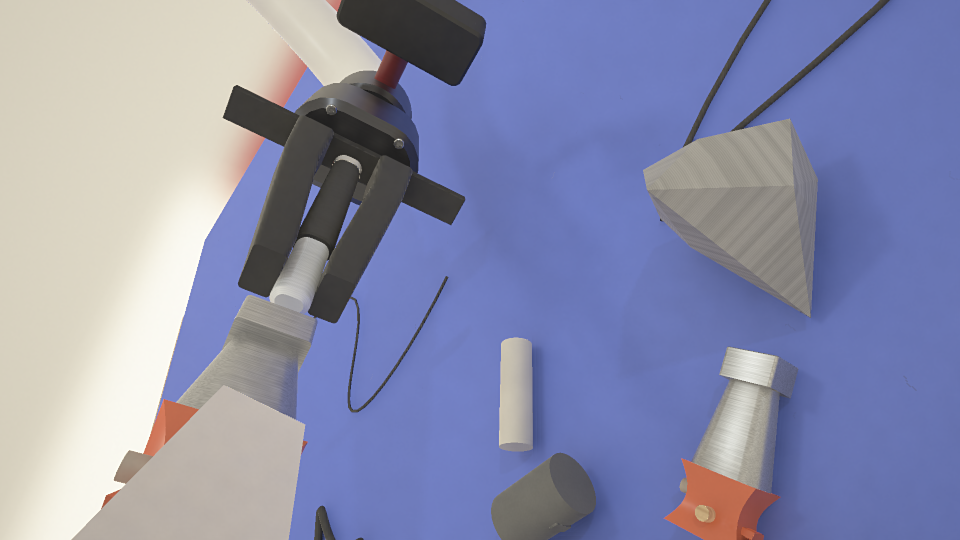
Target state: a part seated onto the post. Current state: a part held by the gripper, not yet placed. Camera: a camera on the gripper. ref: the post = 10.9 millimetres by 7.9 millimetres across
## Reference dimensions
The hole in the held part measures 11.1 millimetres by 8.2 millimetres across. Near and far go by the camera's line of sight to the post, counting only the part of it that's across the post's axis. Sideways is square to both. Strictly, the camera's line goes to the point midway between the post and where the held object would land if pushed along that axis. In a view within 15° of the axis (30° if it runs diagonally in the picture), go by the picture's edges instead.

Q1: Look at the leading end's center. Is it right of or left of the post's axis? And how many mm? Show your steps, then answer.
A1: Leading end at (273, 329), post at (288, 303)
Gap along the axis ≈ 10.8 mm
Pushed straight on, it lands at (283, 307)
Its miss has a component of 3.4 px left
Scale that way ≈ 3.9 px/mm
Offset = 3.4 / 3.9 = 0.9 mm
Answer: Left, 0.9 mm

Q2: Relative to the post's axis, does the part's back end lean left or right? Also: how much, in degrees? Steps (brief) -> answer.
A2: Leading end at (273, 329)
20 mm back along its center line: (253, 380)
If it were straight, that would be at (251, 380)
The difference has a component of 1.9 px right
At about 4.81 px/mm, that's 1.9 / 4.81 = 0.4 mm
Its back end leans asin(0.4 / 20) = 1° that way, so its leading end points left
Answer: Right, 1 degree

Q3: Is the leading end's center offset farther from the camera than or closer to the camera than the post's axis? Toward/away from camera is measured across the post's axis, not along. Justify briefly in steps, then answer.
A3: Leading end at (273, 329), post at (288, 303)
Gap along the axis ≈ 10.8 mm
Pushed straight on, it lands at (283, 307)
Its miss has a component of 5.0 px farther from the camera
Scale that way ≈ 3.19 px/mm
Offset = 5.0 / 3.19 = 1.6 mm
Answer: Farther

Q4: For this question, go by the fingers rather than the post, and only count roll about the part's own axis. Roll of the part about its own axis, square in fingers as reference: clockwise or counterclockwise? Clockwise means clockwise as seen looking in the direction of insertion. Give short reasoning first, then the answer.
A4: Across its leading end, its midline runs from (238, 316) to (308, 341)
Square in the fingers, that would run from (239, 313) to (306, 344)
So it's rolled about 7° counterclockwise
Answer: Counterclockwise
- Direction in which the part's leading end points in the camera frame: [-0.11, -0.45, 0.89]
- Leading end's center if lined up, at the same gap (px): (279, 325)
